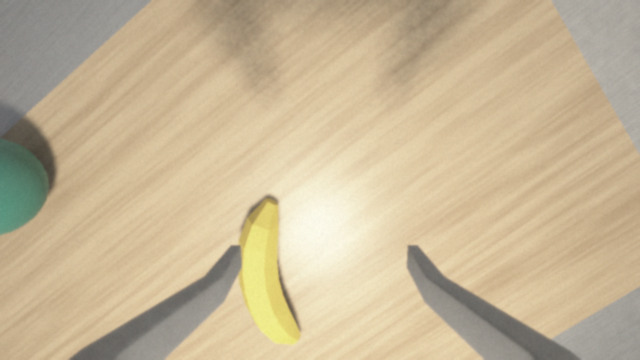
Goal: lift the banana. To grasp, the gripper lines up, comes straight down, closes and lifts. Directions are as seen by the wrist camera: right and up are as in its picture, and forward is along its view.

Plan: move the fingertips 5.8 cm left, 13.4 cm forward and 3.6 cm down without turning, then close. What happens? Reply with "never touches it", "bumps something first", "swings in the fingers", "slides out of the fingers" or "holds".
holds
